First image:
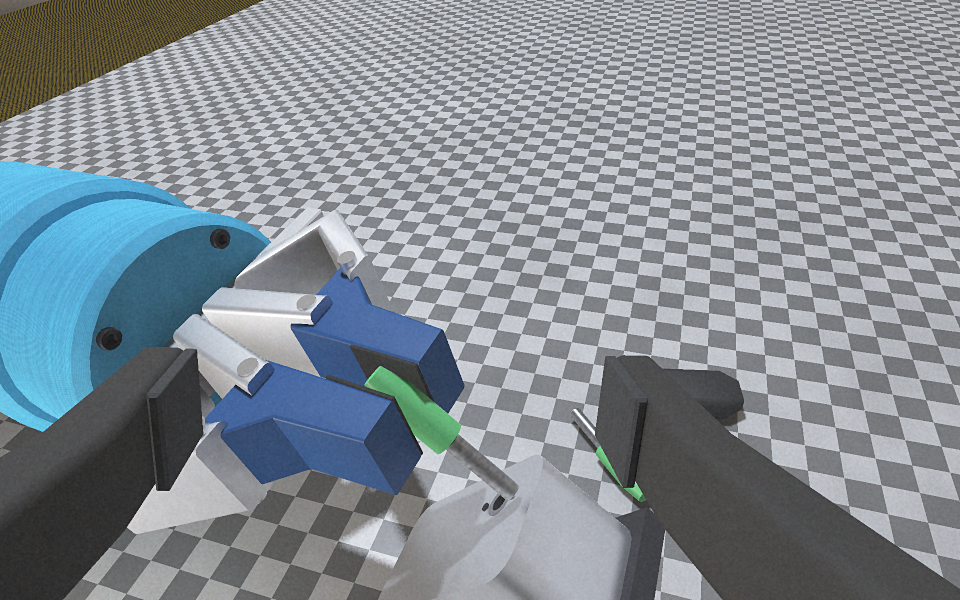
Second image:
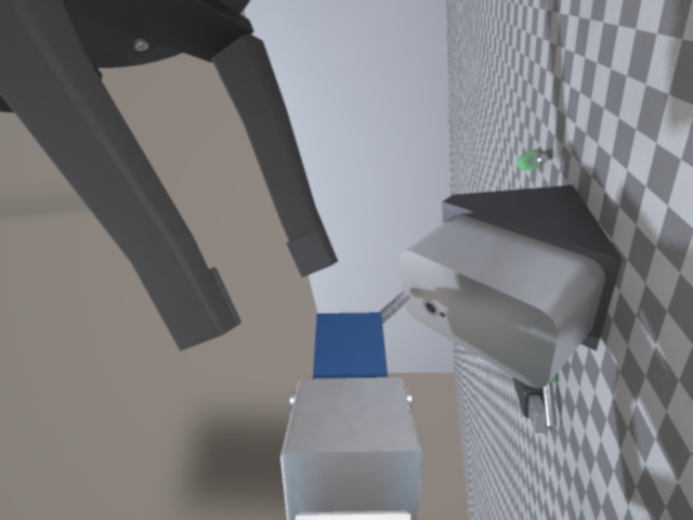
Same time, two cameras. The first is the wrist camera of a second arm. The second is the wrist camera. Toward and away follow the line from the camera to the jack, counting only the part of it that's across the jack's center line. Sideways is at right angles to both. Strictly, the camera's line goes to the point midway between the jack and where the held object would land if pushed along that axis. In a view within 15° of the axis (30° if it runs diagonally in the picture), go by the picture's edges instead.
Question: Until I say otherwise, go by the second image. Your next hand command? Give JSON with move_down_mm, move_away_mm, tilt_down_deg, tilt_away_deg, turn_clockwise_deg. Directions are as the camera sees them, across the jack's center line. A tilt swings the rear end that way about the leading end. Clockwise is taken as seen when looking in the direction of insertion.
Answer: {"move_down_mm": 8.4, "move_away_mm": -3.5, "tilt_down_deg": -2, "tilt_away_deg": -1, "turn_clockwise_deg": 0}
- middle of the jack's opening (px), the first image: (499, 501)
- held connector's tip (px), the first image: (514, 494)
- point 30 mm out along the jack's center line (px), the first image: (394, 416)
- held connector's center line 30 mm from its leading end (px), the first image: (404, 401)
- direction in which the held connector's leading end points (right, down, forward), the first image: [0.75, 0.66, 0.12]
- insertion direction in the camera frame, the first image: [0.74, 0.65, 0.16]
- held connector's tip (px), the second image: (406, 295)
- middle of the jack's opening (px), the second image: (430, 307)
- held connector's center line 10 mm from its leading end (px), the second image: (387, 312)
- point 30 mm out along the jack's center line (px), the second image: (367, 361)
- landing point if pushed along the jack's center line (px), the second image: (410, 292)
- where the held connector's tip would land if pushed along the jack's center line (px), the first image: (521, 499)
